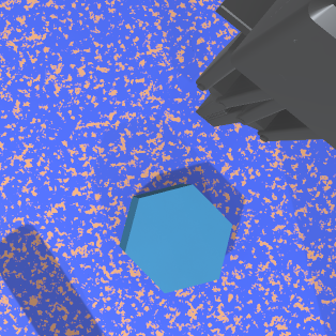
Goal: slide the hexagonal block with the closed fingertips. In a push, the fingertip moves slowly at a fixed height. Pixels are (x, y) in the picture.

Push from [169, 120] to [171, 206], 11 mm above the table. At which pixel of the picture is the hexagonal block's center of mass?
[173, 235]

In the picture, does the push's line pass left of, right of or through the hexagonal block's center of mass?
Through it

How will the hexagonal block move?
It slides along with almost no turn.
